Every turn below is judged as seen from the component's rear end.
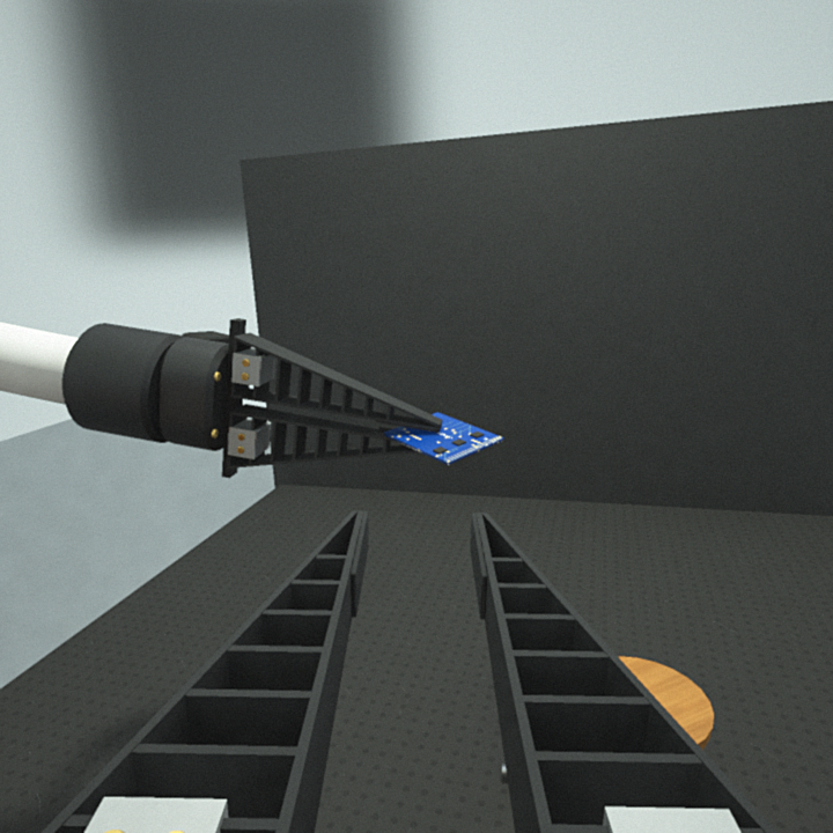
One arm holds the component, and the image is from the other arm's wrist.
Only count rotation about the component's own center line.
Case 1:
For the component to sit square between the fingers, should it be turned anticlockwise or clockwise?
anticlockwise

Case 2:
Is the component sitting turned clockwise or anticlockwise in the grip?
clockwise
